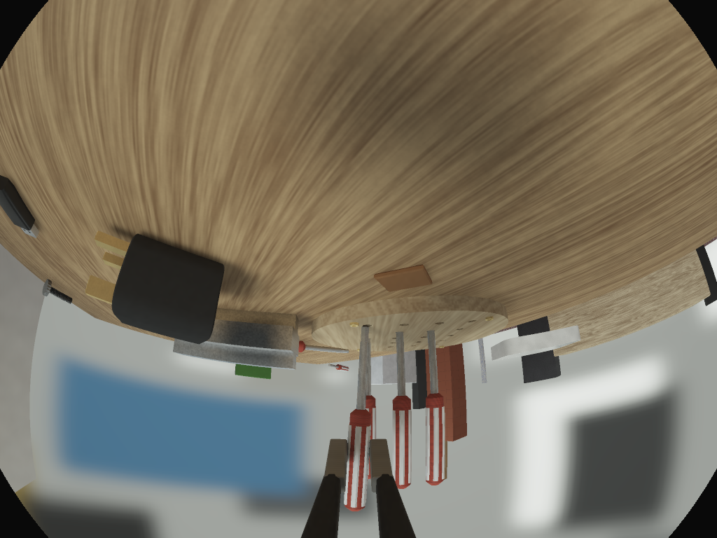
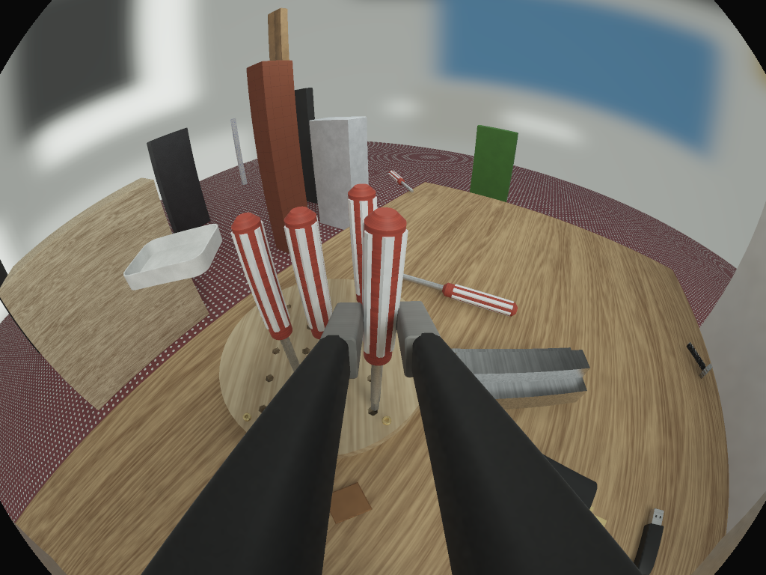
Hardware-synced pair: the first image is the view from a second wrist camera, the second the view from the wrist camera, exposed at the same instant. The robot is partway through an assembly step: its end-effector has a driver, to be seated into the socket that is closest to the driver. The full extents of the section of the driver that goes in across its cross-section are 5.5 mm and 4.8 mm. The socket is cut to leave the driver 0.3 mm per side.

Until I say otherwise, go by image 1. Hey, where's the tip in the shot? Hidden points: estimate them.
(365, 327)

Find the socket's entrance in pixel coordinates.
(367, 325)

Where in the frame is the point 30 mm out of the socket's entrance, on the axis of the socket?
(367, 373)

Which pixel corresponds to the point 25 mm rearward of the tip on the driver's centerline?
(363, 365)

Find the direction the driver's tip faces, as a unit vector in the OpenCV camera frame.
[0.05, -0.90, 0.43]

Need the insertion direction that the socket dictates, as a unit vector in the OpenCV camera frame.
[0.00, -0.90, 0.44]

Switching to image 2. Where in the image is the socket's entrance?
(372, 410)

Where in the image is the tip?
(374, 407)

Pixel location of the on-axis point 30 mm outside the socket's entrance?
(370, 387)

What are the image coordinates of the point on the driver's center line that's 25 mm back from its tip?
(375, 387)

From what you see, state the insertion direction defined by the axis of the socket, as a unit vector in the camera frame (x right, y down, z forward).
[0.01, 0.77, 0.64]

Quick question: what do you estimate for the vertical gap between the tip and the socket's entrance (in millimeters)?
0

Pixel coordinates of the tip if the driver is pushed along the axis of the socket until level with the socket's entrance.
(374, 407)

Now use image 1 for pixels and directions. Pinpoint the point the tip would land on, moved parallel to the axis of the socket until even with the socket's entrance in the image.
(365, 326)

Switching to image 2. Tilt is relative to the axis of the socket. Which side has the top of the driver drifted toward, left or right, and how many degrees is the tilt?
Right, 3°

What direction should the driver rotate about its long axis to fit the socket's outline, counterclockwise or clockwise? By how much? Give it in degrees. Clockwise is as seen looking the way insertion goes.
Unclear from this view: probably between 4° clockwise and 26° counterclockwise. A closer look or another angle would help.

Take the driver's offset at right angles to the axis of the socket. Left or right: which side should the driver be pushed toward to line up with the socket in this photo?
left

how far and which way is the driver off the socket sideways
1 mm right

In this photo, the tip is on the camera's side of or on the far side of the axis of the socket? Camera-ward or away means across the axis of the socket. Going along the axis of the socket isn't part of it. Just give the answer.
Far side

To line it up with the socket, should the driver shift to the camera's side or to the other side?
the camera's side
